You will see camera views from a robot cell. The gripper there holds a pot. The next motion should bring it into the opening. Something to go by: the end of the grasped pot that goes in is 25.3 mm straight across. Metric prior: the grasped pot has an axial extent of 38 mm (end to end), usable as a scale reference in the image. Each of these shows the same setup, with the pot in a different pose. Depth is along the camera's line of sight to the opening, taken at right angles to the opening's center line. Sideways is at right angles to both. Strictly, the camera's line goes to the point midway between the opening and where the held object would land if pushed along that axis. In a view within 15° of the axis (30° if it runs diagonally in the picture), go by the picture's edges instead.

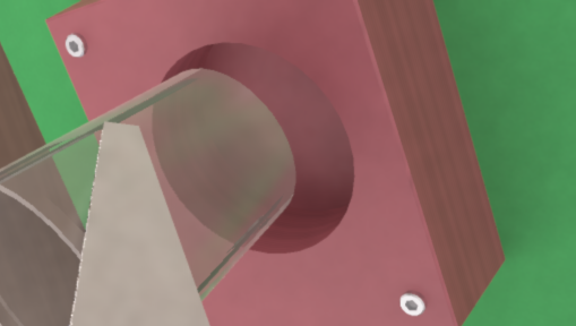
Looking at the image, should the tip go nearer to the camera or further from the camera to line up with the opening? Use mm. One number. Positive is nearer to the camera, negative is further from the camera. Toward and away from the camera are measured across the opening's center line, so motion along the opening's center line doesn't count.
-6
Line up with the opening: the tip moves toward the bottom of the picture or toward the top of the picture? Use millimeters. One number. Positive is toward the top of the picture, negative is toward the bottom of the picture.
-3
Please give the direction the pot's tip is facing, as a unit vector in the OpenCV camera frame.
[0.68, -0.56, 0.46]

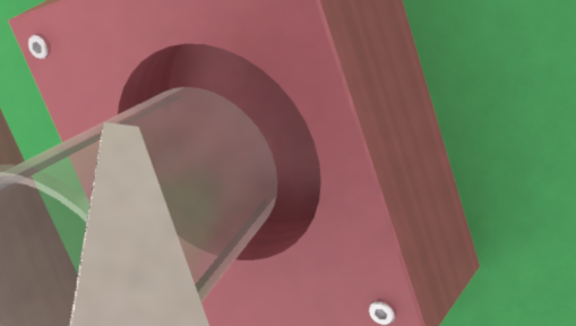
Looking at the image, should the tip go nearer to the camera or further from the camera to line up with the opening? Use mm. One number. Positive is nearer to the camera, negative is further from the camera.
0
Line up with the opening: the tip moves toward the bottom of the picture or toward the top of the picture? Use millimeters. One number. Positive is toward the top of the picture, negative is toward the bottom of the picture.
0
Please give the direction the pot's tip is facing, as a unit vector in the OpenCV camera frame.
[0.59, -0.51, 0.63]
